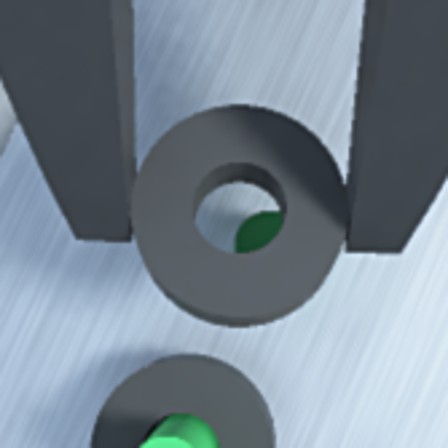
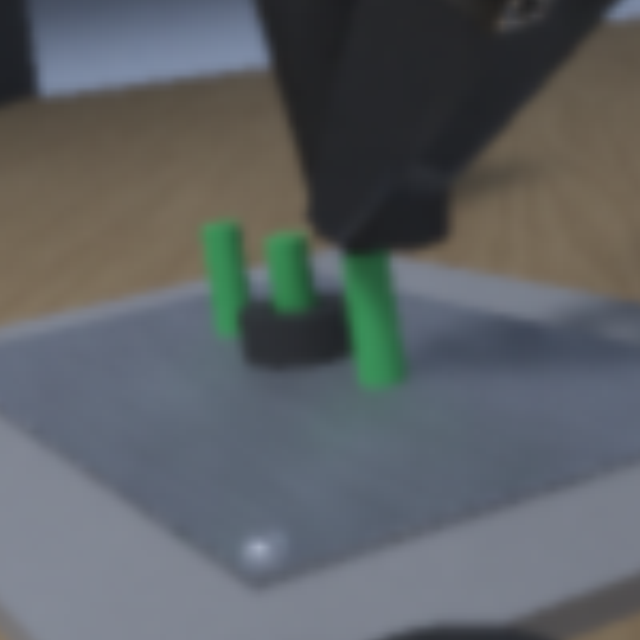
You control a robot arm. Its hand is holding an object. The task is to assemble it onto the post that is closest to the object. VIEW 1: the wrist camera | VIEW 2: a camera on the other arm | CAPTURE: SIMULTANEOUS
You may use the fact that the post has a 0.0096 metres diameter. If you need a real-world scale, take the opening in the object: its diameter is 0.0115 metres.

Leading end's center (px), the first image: [238, 225]
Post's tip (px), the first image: [270, 246]
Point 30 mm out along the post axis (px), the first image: [258, 243]
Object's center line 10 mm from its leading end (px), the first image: [239, 208]
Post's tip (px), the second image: [364, 251]
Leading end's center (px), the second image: [383, 231]
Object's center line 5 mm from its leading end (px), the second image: [382, 207]
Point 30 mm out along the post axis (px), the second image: [341, 102]
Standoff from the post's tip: 3.2 mm
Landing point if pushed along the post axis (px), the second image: [385, 247]
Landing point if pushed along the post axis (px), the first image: [240, 226]
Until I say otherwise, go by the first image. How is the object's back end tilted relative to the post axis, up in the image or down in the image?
Up
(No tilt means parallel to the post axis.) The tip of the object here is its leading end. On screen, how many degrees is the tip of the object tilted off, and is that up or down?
11°, down
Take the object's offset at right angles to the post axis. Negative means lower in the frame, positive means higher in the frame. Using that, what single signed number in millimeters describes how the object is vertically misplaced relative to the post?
+2.7 mm
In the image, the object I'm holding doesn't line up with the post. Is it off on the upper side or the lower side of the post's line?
upper
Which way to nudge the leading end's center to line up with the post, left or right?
Right
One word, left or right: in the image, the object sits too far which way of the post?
left
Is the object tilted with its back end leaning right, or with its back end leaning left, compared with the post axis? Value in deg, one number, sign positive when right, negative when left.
4
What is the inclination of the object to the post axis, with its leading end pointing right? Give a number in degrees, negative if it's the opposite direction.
-4
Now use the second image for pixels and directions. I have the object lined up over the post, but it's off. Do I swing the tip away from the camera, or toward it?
Toward the camera.
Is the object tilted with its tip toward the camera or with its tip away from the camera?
It's tilted 10° with its tip away from the camera.
